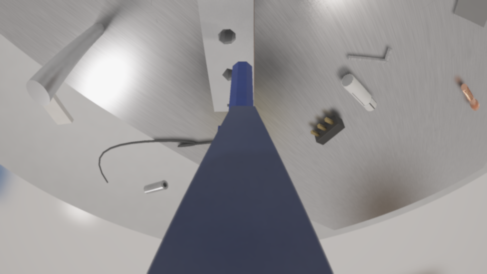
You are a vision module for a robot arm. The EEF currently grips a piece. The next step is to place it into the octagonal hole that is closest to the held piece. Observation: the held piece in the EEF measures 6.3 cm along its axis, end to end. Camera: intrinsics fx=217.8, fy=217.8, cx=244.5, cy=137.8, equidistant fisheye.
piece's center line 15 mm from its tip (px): (241, 87)
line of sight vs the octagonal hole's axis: 25°
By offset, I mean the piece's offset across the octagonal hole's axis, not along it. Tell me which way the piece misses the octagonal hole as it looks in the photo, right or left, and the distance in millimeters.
Right, 10.3 millimeters
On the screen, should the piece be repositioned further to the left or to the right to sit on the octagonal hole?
It should be repositioned further to the left.
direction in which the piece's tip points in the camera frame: [0.01, -0.78, 0.63]
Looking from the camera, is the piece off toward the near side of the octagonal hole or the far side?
Near side
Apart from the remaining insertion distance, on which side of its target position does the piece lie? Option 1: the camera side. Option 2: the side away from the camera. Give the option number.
1
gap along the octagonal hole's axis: 41.1 mm
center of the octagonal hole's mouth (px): (227, 37)
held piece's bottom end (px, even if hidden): (242, 69)
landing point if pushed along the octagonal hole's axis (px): (243, 35)
